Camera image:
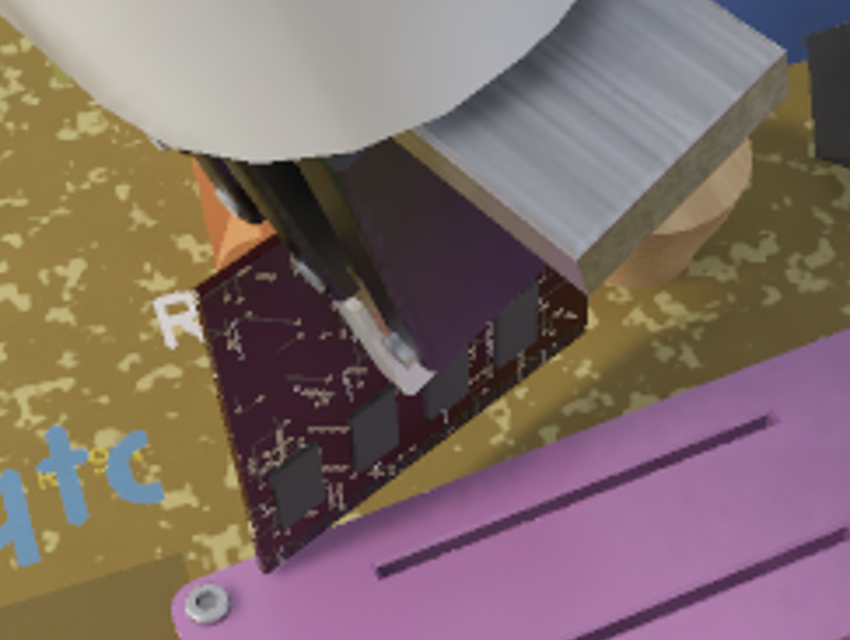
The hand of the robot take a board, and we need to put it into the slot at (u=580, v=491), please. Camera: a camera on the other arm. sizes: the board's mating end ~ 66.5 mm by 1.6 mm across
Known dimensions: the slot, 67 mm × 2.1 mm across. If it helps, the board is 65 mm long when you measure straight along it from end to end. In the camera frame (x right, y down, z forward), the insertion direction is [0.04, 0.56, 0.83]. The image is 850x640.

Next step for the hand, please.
Swing the board's tail end 2 degrees away from the camera, pivoting on its lower end. Turn it 18 degrees clockwise, as seen from its tail end. Shift the board 23.1 mm right and 7.6 mm toward the camera. Then push it straight in.
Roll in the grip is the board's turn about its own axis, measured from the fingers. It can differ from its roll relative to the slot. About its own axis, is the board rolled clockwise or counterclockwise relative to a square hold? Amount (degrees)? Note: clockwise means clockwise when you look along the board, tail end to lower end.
0 degrees
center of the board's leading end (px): (429, 446)
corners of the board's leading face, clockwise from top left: (265, 564), (573, 331), (580, 337), (272, 571)
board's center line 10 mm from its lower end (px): (427, 409)
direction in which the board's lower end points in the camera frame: [0.02, 0.53, 0.85]
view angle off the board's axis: 34 degrees
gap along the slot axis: 2.0 mm
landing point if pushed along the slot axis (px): (430, 453)
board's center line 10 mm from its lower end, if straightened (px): (426, 406)
